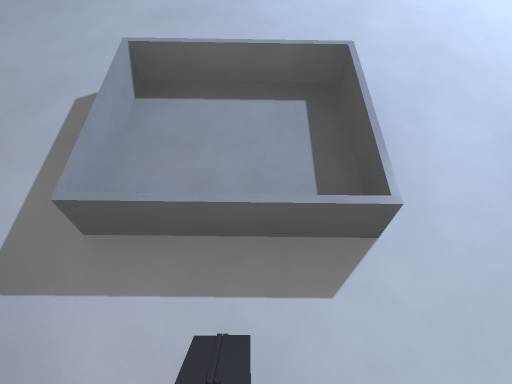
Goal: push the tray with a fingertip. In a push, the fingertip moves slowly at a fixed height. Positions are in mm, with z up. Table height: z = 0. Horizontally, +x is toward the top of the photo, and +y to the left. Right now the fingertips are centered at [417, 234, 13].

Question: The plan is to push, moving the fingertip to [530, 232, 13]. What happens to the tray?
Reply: It slides along with almost no turn.

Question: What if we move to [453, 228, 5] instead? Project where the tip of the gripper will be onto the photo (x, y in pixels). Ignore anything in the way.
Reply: [241, 267]

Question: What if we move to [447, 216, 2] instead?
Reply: [270, 281]

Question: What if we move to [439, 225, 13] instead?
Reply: [249, 293]
